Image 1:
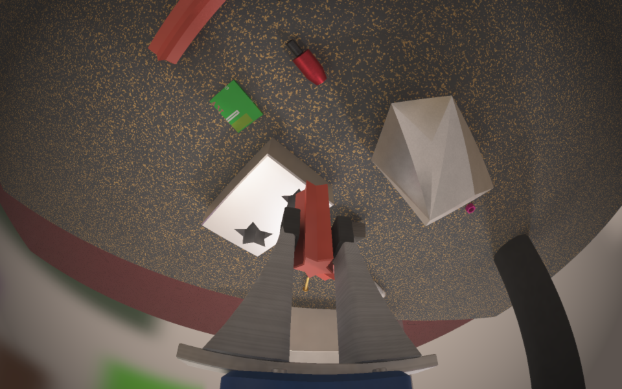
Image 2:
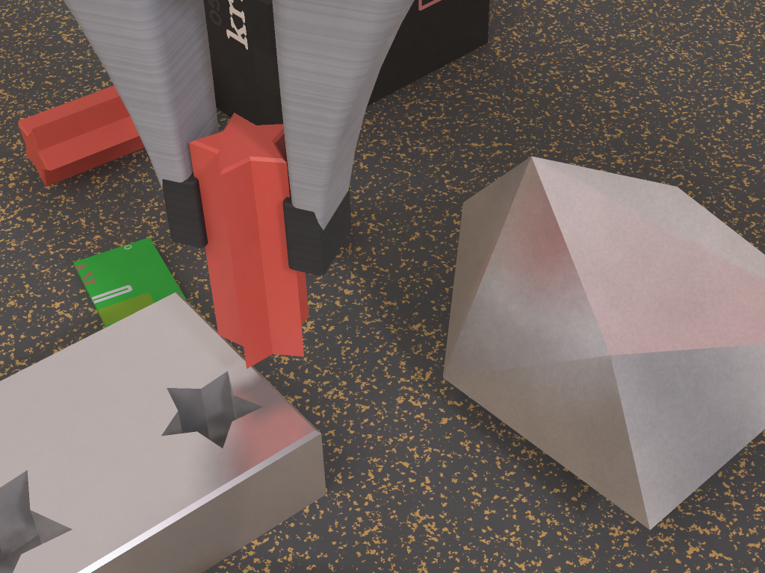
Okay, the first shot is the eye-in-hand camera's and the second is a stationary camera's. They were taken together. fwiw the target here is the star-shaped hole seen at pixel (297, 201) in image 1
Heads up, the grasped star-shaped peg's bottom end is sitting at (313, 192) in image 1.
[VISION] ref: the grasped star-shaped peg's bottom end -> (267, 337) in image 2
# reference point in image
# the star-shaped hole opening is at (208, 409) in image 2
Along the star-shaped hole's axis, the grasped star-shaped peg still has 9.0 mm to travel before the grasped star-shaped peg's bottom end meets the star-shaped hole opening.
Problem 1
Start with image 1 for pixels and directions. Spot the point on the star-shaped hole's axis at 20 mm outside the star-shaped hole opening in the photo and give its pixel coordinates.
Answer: (295, 221)
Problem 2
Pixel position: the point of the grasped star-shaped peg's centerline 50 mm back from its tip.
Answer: (314, 253)
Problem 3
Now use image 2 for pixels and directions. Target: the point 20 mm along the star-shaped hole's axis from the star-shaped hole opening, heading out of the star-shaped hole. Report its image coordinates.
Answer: (198, 350)
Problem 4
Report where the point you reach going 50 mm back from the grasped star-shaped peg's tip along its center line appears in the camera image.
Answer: (248, 174)
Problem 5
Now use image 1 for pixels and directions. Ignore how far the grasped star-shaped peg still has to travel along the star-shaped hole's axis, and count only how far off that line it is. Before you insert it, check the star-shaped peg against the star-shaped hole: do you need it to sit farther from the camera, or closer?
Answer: Farther
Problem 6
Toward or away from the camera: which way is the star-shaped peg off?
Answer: Toward the camera
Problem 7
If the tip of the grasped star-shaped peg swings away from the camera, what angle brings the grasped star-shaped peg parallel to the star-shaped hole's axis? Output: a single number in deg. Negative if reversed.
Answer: 0
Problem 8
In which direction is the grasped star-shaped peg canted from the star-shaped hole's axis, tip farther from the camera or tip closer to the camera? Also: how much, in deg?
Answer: 0 degrees
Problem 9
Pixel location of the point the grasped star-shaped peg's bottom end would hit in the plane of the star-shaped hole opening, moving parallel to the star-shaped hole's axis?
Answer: (313, 184)
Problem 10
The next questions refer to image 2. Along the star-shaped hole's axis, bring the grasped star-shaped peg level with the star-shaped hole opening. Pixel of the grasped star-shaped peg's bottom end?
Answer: (270, 363)
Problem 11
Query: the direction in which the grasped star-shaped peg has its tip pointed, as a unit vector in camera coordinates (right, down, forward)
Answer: [0.02, 0.74, 0.67]
